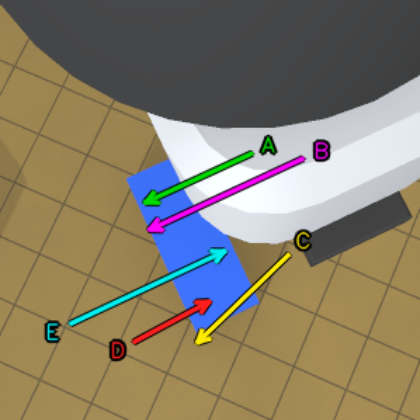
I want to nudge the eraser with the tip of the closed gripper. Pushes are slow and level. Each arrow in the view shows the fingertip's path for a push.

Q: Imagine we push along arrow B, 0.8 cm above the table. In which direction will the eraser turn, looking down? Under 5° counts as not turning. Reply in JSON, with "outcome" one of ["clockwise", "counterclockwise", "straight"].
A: {"outcome": "counterclockwise"}
